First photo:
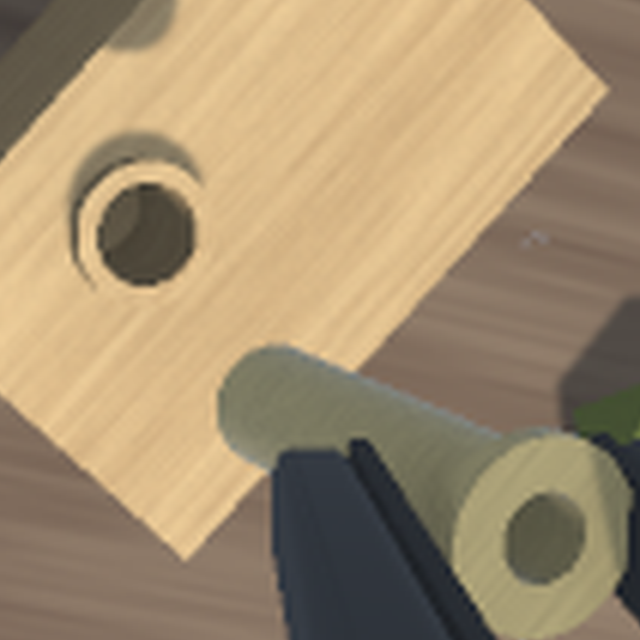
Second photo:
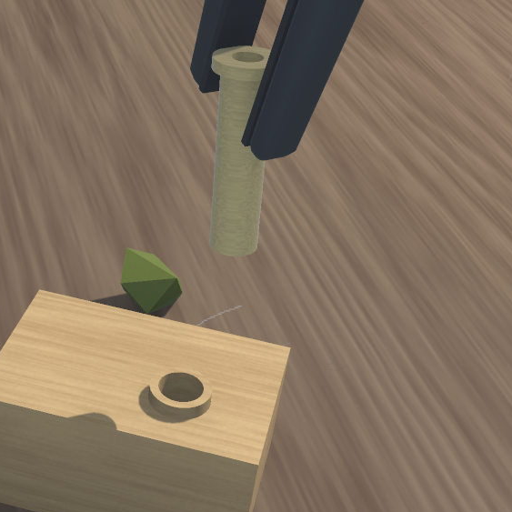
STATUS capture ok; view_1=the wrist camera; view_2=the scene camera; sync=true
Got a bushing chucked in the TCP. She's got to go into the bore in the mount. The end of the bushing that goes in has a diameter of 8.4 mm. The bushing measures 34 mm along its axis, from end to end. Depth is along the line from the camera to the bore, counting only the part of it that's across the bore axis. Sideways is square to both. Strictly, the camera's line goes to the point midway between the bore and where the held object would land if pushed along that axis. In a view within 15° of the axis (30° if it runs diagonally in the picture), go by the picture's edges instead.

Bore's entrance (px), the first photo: (147, 234)
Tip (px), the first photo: (271, 404)
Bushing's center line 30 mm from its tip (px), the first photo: (505, 519)
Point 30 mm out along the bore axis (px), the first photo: (269, 300)
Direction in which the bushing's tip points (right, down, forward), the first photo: [-0.32, -0.22, 0.92]
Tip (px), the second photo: (233, 245)
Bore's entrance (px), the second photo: (181, 386)
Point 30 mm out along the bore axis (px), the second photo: (198, 256)
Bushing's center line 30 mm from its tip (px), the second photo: (245, 80)
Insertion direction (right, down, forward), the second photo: [-0.10, 0.79, 0.60]
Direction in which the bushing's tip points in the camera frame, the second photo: [-0.04, 0.85, 0.53]
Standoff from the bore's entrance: 30.5 mm
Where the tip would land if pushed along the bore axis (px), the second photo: (212, 376)
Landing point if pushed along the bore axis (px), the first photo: (148, 321)
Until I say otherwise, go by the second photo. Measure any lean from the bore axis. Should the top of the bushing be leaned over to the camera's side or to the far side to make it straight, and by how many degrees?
To the camera's side, 5 degrees.
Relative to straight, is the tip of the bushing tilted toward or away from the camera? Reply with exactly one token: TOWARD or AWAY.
TOWARD
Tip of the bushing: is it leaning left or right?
Right.
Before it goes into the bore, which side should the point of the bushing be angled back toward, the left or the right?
It should be angled back toward the left.
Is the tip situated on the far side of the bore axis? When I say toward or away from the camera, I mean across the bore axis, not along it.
Yes
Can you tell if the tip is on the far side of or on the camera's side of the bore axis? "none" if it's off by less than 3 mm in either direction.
Far side
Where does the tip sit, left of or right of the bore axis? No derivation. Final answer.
Right
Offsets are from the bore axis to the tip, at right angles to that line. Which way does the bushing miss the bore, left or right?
right
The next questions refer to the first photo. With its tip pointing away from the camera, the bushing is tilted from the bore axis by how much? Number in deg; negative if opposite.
-5
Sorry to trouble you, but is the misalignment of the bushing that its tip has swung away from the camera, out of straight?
No
